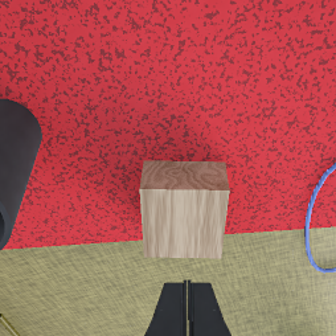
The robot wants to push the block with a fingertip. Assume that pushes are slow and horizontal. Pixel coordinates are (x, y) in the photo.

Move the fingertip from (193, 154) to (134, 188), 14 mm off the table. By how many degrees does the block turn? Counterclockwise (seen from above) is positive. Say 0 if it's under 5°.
28

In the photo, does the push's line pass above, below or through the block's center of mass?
Above it

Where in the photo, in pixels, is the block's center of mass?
(183, 210)

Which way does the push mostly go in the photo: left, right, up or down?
left
